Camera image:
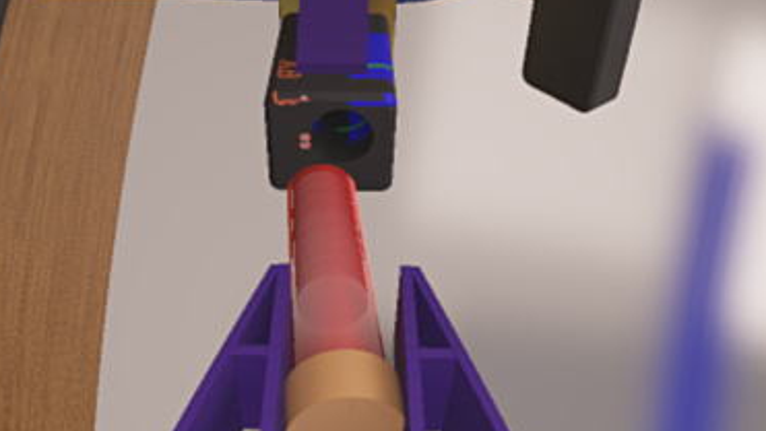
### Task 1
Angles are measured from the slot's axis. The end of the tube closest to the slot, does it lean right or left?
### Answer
It leans left.
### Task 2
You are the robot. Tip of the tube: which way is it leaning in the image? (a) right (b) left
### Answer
b
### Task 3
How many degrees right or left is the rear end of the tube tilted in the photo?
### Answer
5° right.
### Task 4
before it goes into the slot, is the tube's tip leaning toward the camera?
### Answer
no
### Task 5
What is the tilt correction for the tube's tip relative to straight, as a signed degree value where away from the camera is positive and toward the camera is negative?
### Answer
-5°
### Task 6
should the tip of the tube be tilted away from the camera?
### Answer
no
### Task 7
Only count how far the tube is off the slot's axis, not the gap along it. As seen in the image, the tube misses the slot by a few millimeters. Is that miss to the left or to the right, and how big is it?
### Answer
To the left, 4.2 mm
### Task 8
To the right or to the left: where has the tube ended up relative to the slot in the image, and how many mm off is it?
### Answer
To the left, 4.2 mm
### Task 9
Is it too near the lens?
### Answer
Yes
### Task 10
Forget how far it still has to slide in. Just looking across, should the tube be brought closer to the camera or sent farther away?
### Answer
farther away
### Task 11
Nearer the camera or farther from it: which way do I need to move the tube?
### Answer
Farther from it.
